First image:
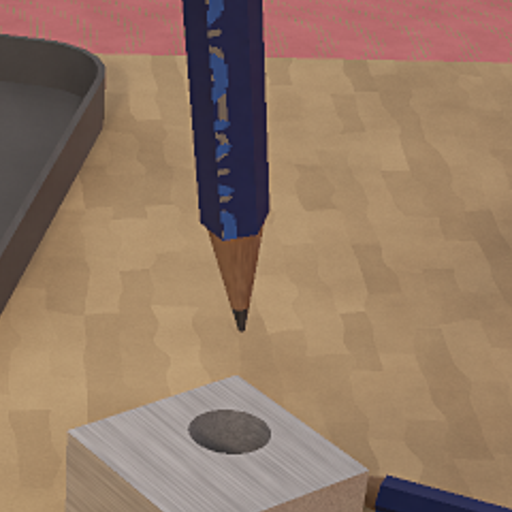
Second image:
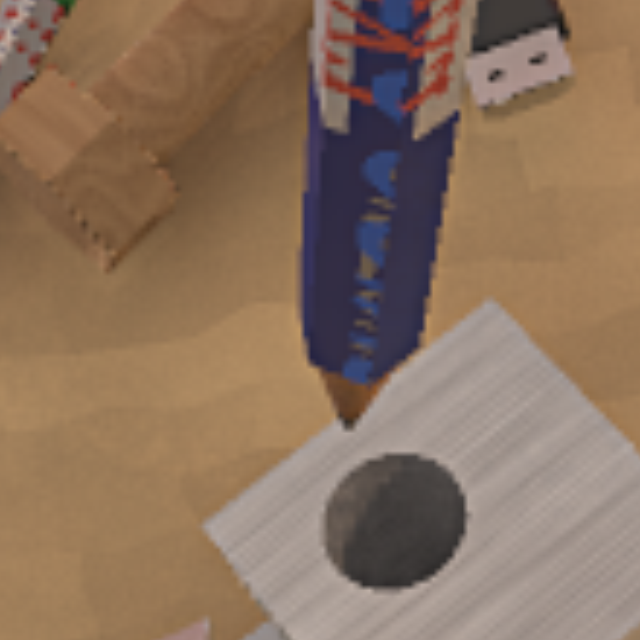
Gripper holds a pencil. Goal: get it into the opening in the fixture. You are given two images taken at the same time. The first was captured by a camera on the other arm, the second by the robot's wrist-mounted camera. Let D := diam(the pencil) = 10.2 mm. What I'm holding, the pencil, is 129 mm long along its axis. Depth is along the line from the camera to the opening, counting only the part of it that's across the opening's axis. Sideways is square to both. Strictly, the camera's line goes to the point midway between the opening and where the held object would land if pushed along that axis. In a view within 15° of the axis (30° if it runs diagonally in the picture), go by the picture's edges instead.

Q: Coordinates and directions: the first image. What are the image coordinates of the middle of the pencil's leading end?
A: (241, 329)
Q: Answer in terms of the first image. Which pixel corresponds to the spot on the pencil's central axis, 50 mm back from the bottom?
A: (225, 52)
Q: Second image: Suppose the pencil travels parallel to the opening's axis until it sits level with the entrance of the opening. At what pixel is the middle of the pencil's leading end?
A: (401, 517)
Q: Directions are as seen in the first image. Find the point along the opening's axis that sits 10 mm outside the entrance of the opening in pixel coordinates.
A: (234, 377)
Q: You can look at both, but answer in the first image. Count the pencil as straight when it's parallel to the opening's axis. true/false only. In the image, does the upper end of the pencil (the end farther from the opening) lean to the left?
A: true
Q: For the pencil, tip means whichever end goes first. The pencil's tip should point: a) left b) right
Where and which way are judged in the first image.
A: a
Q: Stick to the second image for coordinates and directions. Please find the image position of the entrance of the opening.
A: (393, 520)
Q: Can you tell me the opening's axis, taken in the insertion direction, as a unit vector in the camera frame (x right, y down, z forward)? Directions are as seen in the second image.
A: [0.27, 0.54, 0.80]
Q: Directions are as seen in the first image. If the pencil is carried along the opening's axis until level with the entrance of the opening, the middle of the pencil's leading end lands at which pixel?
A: (231, 433)
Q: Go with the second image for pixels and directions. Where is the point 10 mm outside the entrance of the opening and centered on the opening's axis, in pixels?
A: (366, 472)
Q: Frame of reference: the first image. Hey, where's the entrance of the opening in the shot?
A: (229, 431)
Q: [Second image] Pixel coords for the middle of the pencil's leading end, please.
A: (348, 424)
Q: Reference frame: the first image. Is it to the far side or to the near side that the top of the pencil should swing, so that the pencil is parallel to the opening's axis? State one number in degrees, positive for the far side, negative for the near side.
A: 18
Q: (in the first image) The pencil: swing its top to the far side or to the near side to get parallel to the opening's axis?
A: far side
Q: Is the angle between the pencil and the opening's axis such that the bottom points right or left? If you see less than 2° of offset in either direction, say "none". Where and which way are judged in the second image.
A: left
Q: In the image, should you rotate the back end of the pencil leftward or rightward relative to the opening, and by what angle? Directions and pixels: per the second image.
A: Leftward, 11°
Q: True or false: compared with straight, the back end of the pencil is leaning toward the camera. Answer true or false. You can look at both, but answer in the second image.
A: true
